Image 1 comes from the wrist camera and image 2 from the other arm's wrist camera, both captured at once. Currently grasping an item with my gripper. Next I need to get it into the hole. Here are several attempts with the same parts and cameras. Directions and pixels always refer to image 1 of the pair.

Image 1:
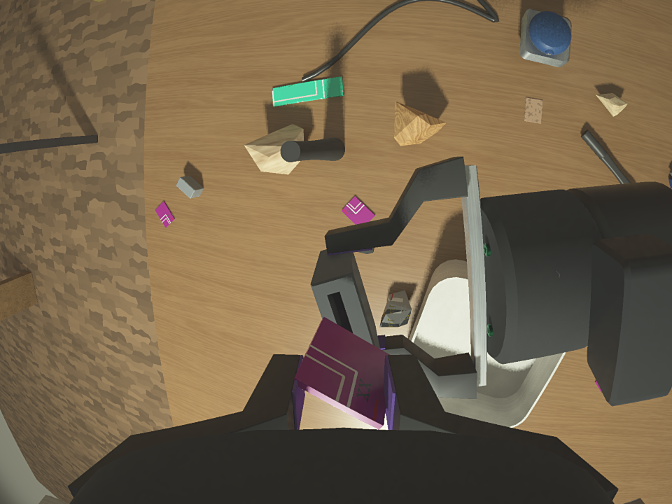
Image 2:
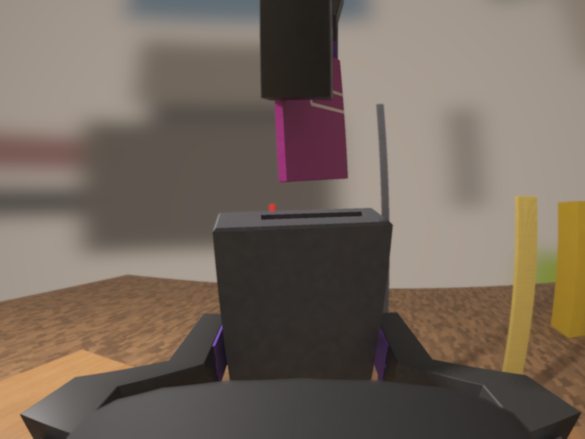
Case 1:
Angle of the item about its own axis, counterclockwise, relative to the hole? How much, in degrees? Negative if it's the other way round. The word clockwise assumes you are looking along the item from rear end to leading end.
43

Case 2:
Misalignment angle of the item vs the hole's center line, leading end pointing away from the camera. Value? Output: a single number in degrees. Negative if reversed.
-4

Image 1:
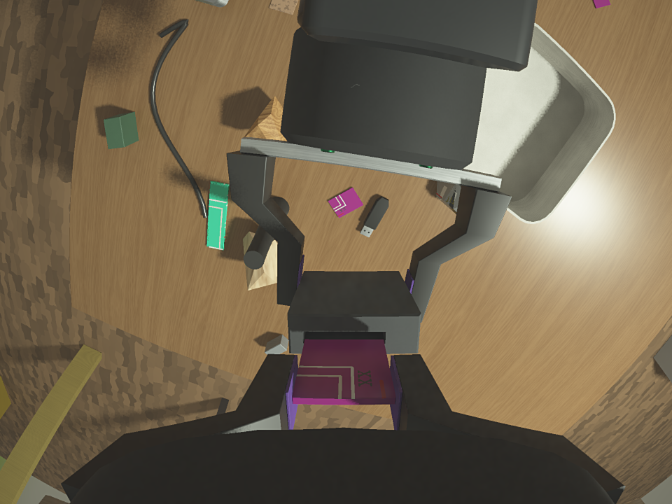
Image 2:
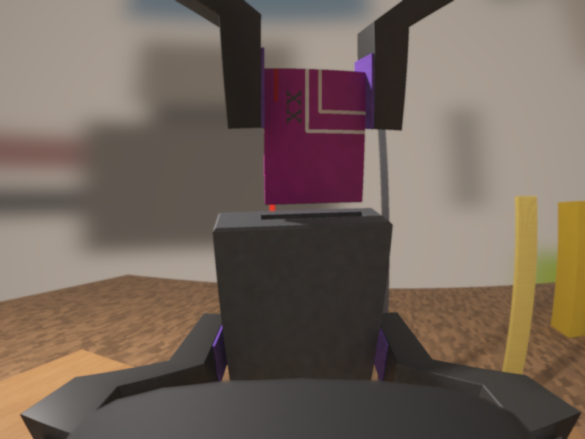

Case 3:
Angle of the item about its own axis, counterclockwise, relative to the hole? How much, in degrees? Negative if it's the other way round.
0

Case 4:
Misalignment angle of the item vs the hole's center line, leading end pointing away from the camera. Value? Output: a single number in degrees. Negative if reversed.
0
